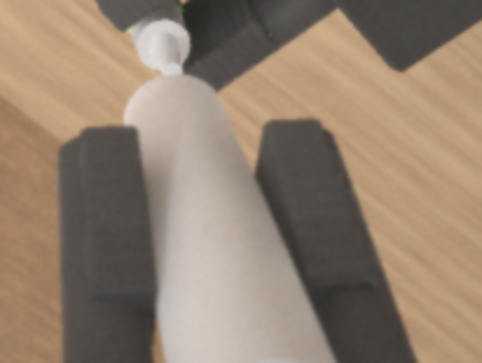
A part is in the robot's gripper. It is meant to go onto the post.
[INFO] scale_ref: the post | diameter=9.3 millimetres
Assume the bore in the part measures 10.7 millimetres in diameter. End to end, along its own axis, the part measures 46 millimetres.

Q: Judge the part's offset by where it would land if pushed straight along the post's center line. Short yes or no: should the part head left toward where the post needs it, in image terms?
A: No
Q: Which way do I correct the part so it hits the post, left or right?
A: right
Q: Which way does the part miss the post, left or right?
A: left
